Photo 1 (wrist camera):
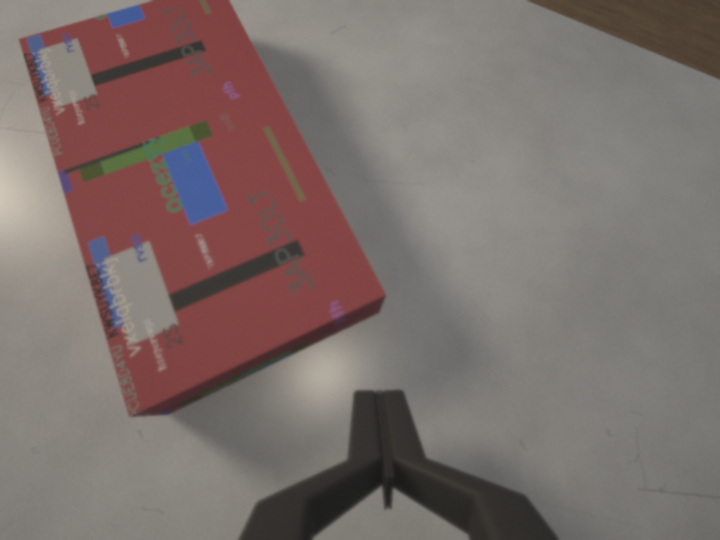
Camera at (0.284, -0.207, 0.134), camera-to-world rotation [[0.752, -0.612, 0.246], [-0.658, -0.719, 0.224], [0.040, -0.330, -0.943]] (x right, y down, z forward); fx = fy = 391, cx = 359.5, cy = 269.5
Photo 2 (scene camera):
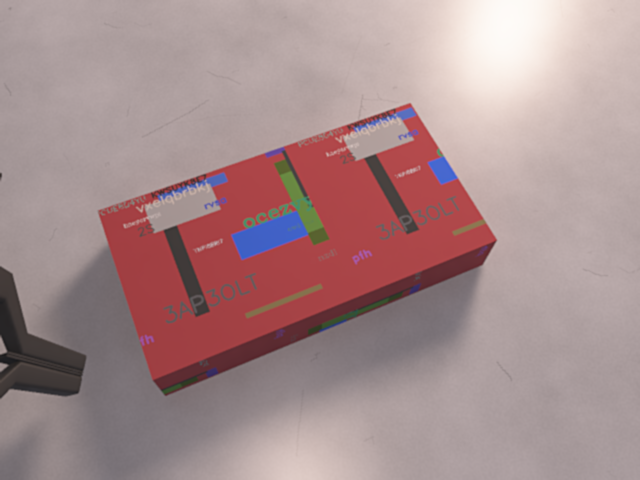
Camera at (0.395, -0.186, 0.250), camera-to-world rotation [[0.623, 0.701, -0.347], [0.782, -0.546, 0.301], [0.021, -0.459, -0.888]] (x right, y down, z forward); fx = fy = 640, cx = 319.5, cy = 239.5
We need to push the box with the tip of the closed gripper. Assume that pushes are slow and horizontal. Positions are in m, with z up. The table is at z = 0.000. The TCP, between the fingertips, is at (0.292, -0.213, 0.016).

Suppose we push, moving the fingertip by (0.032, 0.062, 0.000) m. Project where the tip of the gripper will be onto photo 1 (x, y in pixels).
(325, 195)

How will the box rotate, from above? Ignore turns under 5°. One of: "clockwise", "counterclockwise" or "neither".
counterclockwise

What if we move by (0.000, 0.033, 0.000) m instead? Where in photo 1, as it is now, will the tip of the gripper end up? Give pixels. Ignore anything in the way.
(307, 319)
